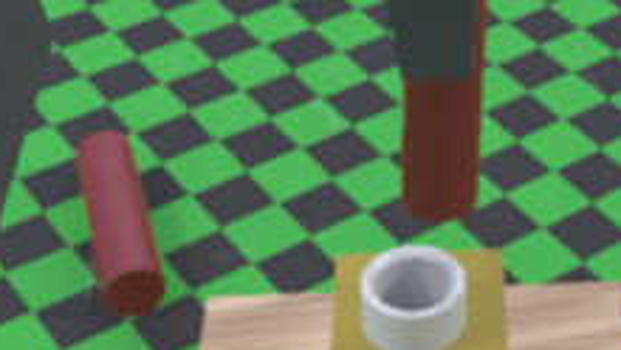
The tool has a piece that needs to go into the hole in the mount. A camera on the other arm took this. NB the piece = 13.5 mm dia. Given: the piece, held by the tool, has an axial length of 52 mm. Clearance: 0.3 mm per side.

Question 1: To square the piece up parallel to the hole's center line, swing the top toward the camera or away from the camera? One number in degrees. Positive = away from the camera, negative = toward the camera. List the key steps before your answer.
Lower end at (440, 196)
20 mm back along its center line: (442, 104)
If it were straight, that would be at (438, 102)
The difference has a component of 1.7 px toward the camera
At about 3.62 px/mm, that's 1.7 / 3.62 = 0.5 mm
Its top leans asin(0.5 / 20) = 1° that way, so its lower end points away from the camera
Answer: 1
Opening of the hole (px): (413, 280)
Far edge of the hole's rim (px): (412, 253)
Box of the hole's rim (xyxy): [373, 253, 451, 307]
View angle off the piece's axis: 49°
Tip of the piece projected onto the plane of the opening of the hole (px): (441, 279)
